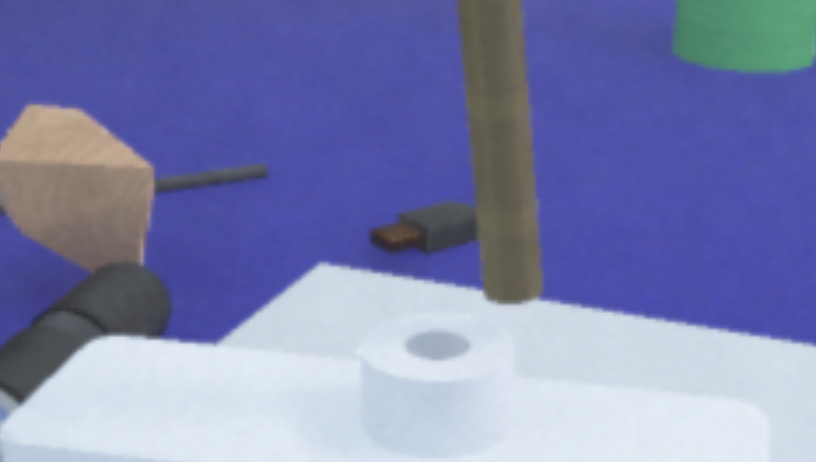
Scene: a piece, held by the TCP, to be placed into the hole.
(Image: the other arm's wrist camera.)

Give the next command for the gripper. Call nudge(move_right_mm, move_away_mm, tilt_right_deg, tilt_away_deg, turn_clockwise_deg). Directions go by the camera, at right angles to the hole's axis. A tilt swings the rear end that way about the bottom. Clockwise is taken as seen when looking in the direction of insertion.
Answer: nudge(-11.4, -4.3, 6, 0, 0)
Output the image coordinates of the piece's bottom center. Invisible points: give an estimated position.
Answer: x=513, y=292
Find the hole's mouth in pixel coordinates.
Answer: x=437, y=345
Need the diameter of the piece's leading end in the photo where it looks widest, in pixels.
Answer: 60
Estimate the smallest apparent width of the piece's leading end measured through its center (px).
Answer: 24
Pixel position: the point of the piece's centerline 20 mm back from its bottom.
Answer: x=503, y=168
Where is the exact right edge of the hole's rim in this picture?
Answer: x=470, y=345
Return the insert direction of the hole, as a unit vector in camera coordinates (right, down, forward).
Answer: [-0.02, 0.93, 0.37]
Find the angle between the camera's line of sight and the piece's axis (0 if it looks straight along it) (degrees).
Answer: 66
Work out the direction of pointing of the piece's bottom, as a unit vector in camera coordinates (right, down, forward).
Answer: [0.09, 0.93, 0.37]
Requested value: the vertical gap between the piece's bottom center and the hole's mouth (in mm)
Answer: 7
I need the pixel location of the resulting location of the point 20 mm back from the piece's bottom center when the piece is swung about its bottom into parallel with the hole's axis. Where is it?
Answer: x=517, y=167
